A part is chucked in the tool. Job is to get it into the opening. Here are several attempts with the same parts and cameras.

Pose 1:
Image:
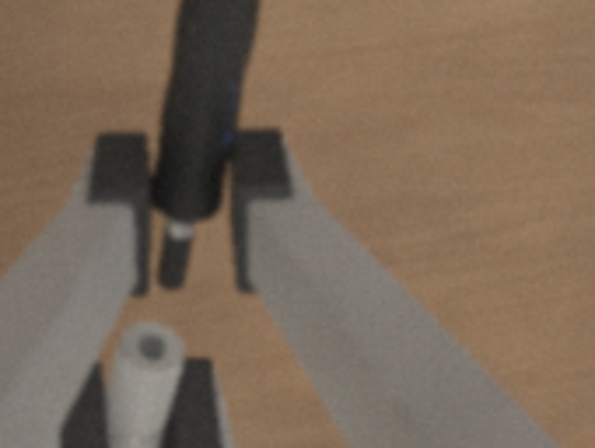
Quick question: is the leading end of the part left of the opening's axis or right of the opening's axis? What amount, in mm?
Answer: 0.0 mm

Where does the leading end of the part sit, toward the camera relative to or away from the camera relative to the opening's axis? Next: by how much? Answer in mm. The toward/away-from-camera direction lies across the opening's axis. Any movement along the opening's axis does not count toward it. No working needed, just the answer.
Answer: 1.3 mm away

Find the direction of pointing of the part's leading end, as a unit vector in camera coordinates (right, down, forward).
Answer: [-0.14, 0.83, 0.54]

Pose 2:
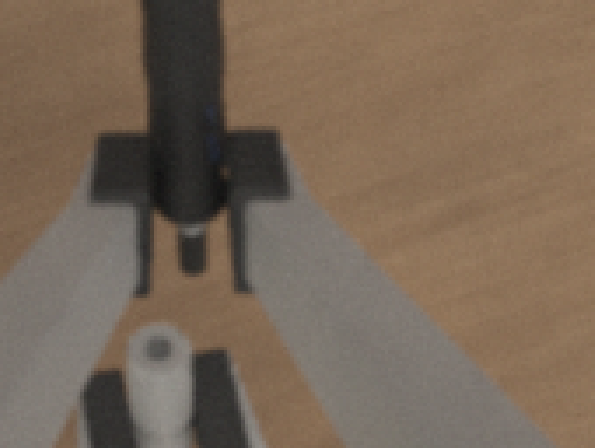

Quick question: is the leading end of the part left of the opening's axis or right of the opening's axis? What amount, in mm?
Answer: 5.1 mm right

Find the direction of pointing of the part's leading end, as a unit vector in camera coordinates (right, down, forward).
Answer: [0.03, 0.72, 0.70]

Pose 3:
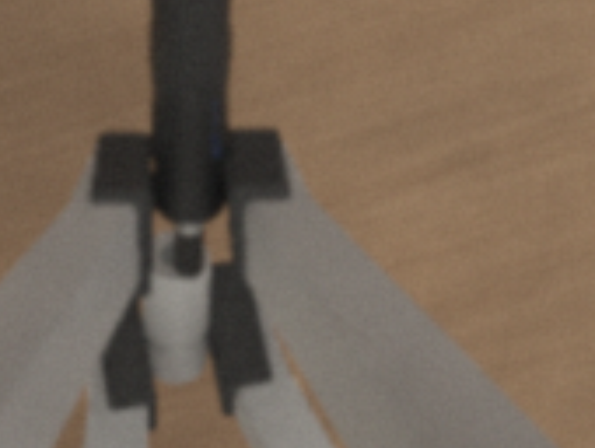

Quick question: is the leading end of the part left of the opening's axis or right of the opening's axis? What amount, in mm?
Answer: 1.7 mm right

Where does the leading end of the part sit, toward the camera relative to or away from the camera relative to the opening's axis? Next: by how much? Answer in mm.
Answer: 2.2 mm toward

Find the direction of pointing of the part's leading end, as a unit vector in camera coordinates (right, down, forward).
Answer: [0.00, 0.74, 0.68]

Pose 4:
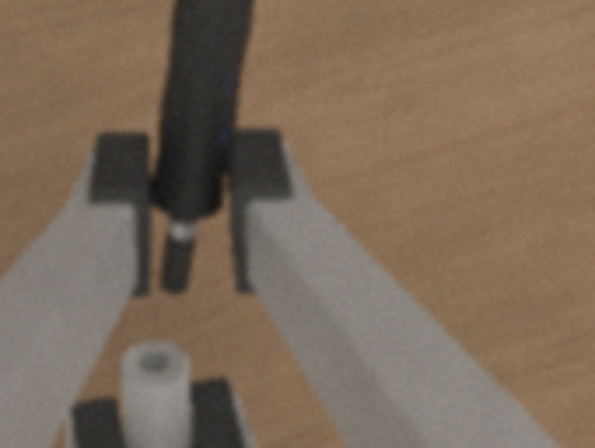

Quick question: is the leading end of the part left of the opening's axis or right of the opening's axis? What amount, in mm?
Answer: 2.8 mm right

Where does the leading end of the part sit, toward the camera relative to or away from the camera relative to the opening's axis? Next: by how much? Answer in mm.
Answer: 0.8 mm away

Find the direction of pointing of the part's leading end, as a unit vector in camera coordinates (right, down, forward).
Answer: [-0.11, 0.86, 0.49]

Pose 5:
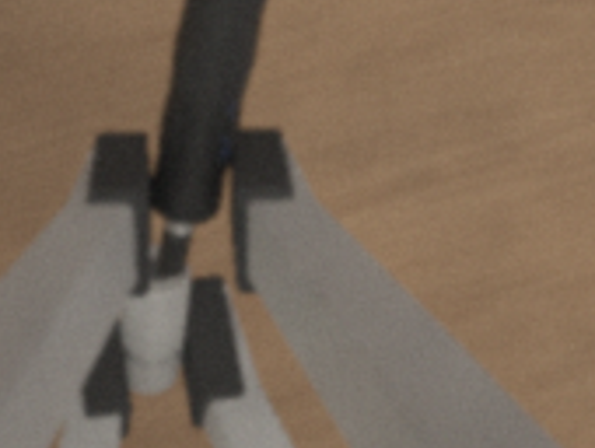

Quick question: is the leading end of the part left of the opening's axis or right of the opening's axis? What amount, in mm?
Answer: 1.6 mm right

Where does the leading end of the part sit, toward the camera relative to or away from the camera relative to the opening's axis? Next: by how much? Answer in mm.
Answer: 4.0 mm toward

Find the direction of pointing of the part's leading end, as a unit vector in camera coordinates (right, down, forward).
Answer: [-0.13, 0.73, 0.67]

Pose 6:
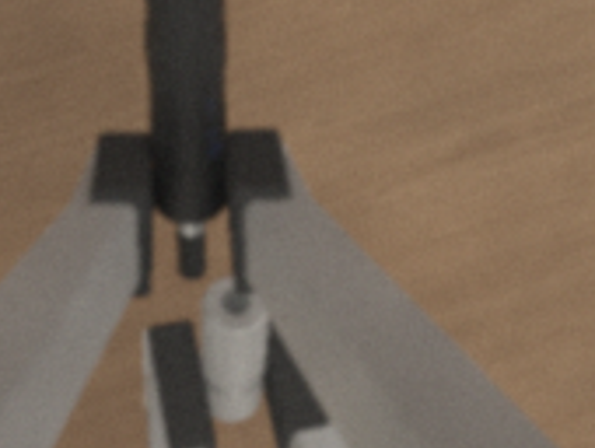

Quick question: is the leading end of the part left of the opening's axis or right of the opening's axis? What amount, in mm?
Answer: 5.8 mm left

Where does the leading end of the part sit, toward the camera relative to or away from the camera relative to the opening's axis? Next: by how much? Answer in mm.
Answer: 0.5 mm away

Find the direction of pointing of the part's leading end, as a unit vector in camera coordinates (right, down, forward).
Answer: [0.02, 0.75, 0.66]

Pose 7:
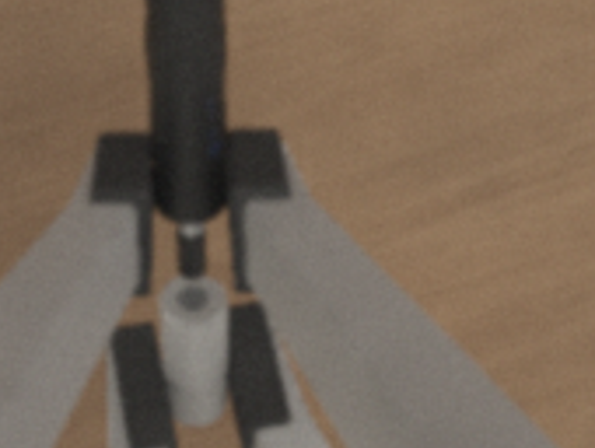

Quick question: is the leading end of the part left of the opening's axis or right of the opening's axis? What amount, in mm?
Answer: 0.0 mm

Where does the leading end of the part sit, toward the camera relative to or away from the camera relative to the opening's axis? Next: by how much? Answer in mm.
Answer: 0.0 mm

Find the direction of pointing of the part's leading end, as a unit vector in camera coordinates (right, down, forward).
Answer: [0.02, 0.75, 0.66]
